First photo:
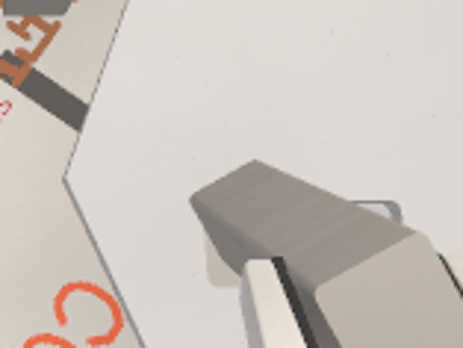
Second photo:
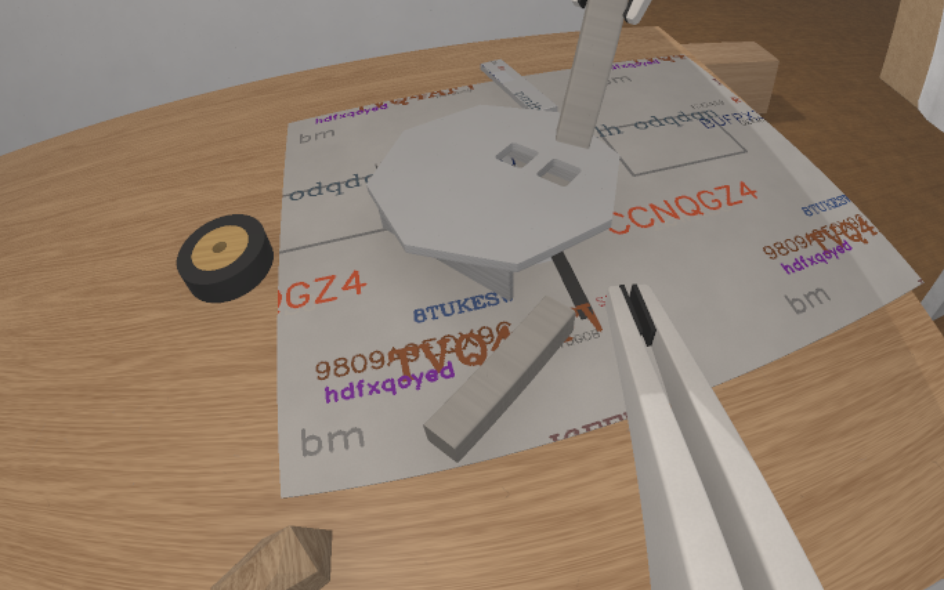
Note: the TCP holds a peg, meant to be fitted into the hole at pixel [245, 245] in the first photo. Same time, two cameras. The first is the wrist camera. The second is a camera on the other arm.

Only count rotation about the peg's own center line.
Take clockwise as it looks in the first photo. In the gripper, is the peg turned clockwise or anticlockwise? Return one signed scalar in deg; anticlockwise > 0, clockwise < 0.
28
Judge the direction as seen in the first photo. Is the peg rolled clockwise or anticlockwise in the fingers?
Anticlockwise
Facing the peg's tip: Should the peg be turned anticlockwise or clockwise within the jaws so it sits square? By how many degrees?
28° anticlockwise
